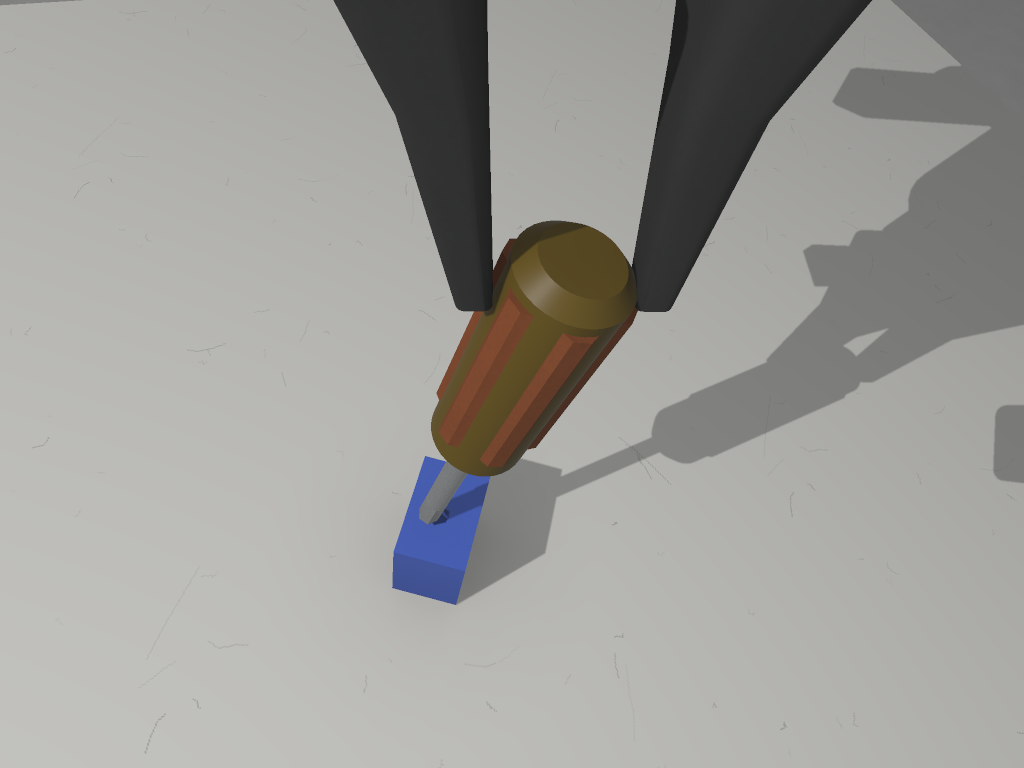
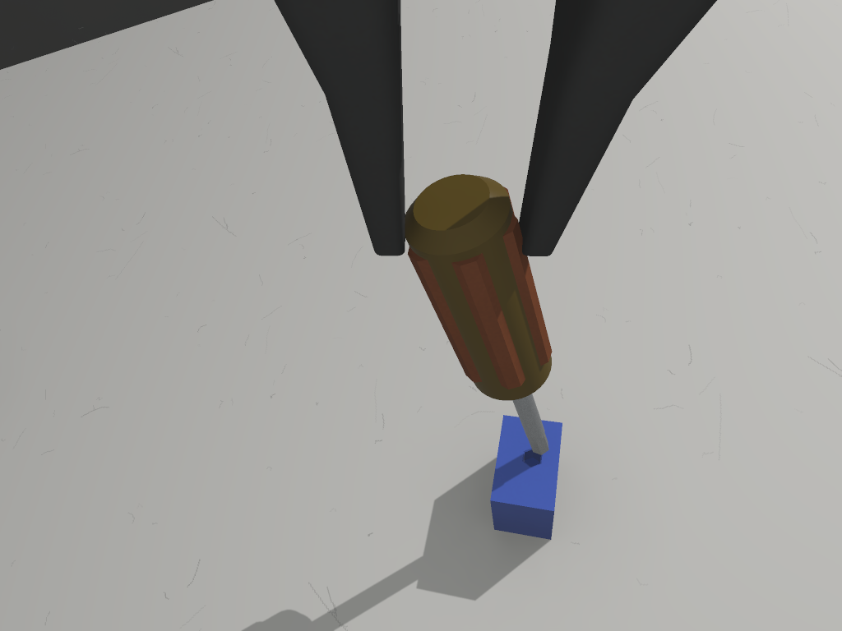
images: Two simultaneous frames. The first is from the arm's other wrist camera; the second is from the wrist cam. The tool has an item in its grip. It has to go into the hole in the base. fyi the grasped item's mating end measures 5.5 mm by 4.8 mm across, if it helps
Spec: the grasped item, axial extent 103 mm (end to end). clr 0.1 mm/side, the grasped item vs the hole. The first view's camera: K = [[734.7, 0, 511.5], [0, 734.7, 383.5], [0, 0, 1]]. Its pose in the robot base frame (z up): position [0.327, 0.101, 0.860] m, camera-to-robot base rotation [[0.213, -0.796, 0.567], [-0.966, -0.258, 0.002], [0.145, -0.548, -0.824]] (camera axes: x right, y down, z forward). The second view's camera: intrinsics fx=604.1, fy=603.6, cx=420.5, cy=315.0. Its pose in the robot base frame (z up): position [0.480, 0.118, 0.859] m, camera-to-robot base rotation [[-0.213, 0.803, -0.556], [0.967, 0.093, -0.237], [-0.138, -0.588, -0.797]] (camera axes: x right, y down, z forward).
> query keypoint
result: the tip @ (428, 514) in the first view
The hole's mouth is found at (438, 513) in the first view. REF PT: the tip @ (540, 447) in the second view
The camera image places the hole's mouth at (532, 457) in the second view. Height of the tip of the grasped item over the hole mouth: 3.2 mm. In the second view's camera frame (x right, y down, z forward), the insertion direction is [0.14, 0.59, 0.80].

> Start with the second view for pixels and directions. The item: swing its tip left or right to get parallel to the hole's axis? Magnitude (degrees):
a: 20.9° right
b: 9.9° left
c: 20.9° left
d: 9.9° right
b
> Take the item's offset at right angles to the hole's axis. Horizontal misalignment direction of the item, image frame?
right
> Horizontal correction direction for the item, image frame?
left
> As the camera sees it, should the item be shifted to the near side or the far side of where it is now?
the near side
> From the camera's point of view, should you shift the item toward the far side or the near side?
The near side
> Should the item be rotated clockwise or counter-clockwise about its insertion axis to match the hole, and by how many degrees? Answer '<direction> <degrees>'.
clockwise 12.3
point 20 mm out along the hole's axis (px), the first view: (443, 480)
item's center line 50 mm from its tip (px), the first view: (482, 426)
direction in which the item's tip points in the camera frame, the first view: [-0.31, 0.50, 0.81]
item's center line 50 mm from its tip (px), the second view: (508, 359)
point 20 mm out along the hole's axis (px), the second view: (532, 429)
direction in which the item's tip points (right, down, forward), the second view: [0.30, 0.59, 0.75]
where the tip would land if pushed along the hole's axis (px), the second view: (540, 451)
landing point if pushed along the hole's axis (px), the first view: (427, 519)
